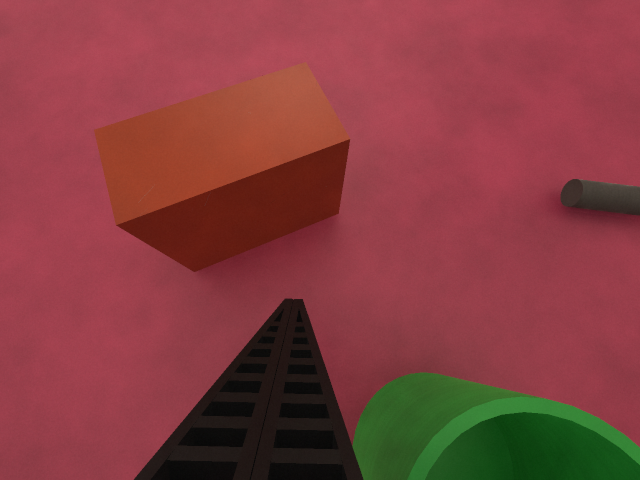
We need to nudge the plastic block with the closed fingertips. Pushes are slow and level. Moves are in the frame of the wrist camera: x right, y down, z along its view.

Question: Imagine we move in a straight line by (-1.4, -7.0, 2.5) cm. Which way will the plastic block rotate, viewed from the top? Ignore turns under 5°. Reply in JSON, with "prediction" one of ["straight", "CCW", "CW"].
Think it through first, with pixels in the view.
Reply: The push goes from (293, 308) to (268, 152).
In the view, it goes mostly up.
The center of mass is at (242, 180). Projected to the push's height, it's at (239, 173).
The push's line passes right of the center of mass.
Pushing up, right of the center of mass, turns it counterclockwise.
Answer: {"prediction": "CCW"}

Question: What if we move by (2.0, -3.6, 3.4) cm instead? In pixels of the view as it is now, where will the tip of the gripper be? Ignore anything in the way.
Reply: (338, 222)

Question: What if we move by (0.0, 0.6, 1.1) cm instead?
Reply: (296, 315)

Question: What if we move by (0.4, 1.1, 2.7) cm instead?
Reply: (306, 318)
